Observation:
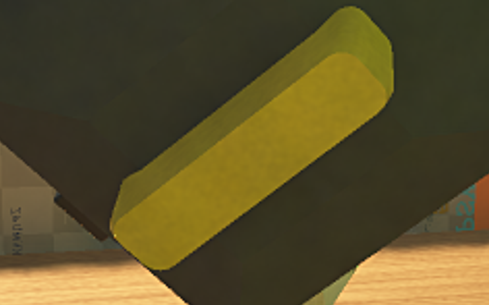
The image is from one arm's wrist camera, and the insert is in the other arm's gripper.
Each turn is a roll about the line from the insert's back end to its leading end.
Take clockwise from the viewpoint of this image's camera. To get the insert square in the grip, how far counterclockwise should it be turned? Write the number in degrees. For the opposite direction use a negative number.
-32
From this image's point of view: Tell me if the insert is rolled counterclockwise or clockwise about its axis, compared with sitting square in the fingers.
Counterclockwise
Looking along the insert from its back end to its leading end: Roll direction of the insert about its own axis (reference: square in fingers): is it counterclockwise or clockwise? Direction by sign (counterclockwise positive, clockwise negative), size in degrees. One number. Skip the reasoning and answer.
-32
